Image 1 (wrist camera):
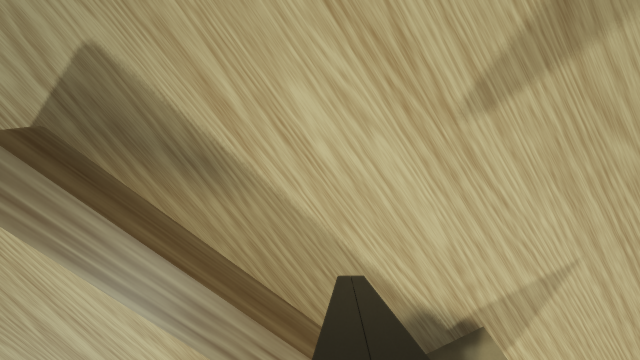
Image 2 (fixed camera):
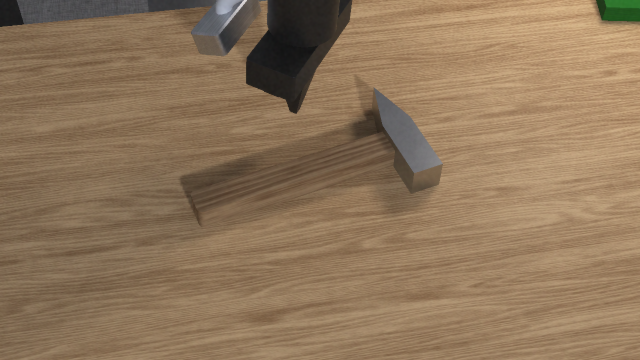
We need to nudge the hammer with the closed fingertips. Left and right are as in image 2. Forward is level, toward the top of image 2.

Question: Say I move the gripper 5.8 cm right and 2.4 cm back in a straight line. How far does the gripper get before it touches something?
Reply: All the way
